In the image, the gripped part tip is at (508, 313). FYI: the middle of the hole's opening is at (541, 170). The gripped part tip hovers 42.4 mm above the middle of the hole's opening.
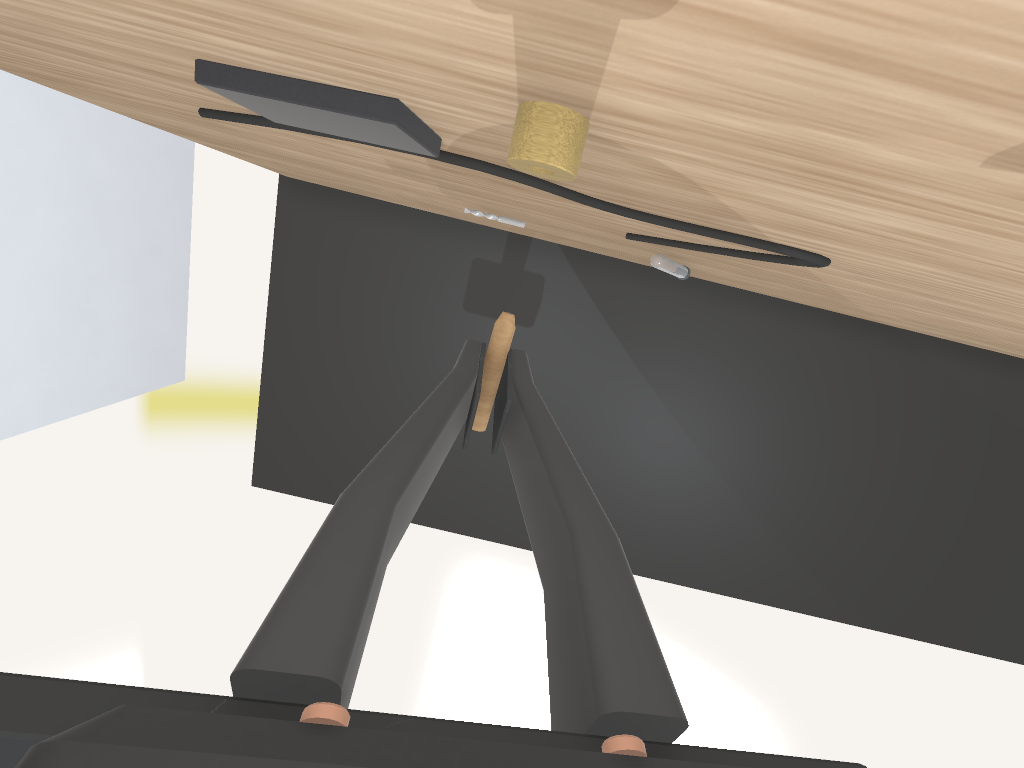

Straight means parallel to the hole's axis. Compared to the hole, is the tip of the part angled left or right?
Right.

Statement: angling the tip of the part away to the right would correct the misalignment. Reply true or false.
false

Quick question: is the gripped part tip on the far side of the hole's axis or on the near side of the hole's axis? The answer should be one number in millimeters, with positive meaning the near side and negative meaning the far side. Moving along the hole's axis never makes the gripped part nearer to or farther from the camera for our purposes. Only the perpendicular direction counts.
0

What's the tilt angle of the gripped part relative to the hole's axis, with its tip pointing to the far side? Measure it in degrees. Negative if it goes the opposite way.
0
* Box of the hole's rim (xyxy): [528, 166, 554, 175]
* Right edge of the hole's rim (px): (554, 174)
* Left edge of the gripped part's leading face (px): (502, 311)
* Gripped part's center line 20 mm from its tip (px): (491, 372)
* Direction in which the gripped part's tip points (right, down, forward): [0.28, -0.93, -0.25]
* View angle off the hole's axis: 79°
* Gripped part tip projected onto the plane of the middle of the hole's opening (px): (541, 171)
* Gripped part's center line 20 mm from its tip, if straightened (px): (494, 373)
